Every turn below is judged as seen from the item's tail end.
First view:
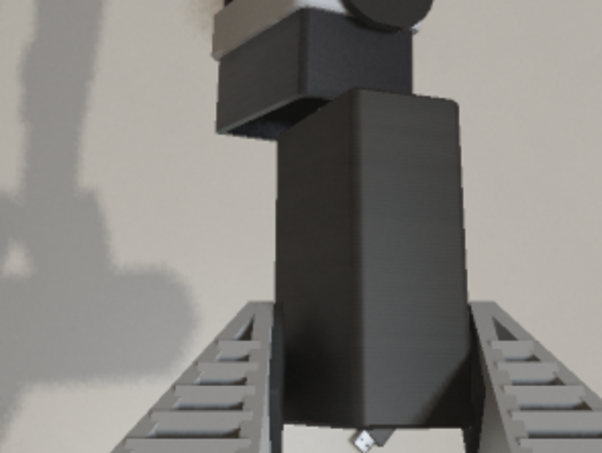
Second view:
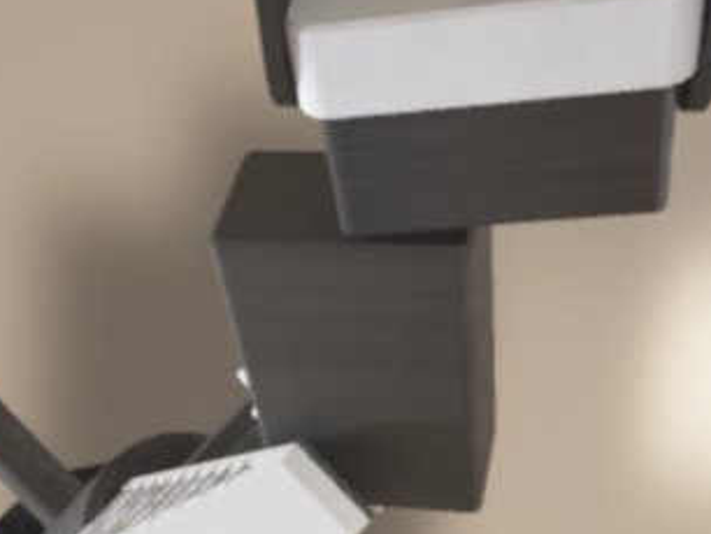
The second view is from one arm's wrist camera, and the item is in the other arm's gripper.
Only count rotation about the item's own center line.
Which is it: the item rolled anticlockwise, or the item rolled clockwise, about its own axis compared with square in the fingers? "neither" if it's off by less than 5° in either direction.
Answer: Clockwise
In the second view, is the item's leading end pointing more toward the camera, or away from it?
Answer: Toward
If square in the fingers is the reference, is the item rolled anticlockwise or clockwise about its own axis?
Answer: Clockwise
